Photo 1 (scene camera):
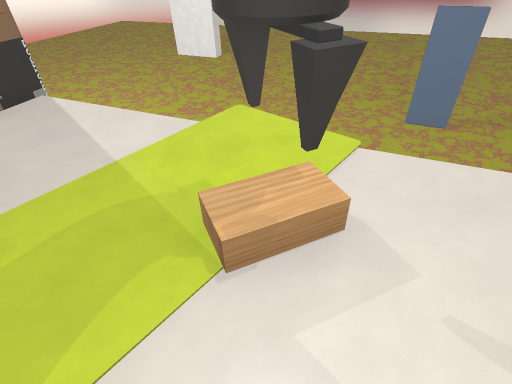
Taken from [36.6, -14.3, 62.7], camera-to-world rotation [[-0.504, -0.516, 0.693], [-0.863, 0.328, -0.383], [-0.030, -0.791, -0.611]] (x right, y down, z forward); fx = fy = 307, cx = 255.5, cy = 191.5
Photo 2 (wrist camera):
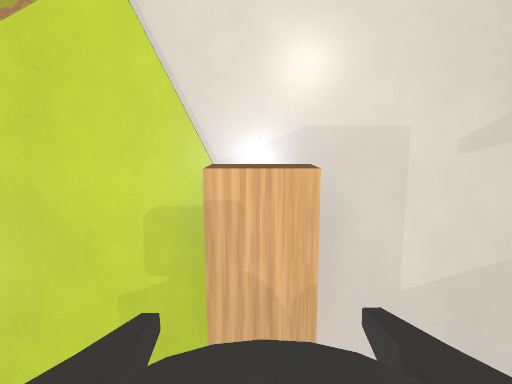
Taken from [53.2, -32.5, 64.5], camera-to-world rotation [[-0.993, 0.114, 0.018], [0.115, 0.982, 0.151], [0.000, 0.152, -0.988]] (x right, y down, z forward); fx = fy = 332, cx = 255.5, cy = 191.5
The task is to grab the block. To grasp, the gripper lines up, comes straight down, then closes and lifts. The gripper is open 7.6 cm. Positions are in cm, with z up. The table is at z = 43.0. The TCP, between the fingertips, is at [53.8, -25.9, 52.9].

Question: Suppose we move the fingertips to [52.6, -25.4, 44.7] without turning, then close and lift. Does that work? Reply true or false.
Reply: false
